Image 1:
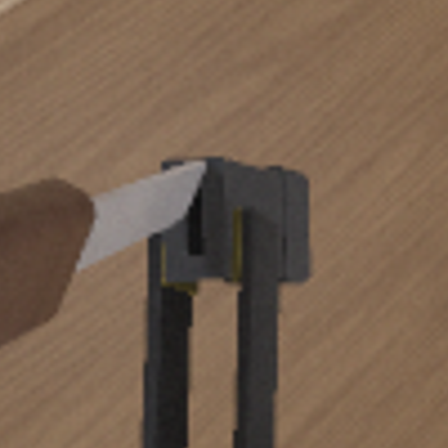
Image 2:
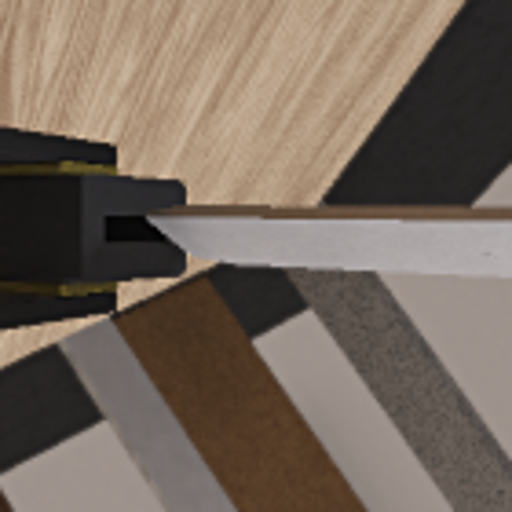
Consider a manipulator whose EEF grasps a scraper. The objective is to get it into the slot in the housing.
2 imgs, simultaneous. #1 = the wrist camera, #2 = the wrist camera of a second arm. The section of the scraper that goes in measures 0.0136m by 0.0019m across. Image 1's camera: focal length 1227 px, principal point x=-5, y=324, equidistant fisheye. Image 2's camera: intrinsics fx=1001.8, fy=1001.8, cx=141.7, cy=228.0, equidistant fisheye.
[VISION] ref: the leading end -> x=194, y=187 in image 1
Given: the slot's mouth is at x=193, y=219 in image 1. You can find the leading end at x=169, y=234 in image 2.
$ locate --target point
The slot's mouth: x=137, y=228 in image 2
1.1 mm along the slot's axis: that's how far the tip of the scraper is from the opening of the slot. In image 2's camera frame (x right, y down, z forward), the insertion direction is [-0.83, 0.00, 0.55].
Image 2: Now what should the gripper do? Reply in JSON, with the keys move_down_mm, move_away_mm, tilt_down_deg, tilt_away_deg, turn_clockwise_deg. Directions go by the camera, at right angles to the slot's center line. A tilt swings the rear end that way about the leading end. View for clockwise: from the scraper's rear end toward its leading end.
{"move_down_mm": -0.9, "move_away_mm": -6.7, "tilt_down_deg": -1, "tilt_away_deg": 11, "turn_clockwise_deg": -29}
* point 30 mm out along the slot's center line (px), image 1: x=140, y=214
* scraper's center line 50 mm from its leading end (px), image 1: x=106, y=225
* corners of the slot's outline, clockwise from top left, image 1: x=184, y=184, x=200, y=183, x=202, y=255, x=186, y=255
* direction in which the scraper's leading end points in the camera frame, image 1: [0.46, -0.23, 0.86]
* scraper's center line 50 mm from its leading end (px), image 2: x=487, y=243
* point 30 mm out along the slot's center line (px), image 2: x=336, y=228
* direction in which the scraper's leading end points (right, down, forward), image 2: [-0.71, -0.02, 0.70]
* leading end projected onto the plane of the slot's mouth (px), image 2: x=163, y=234
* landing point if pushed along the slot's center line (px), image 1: x=196, y=188
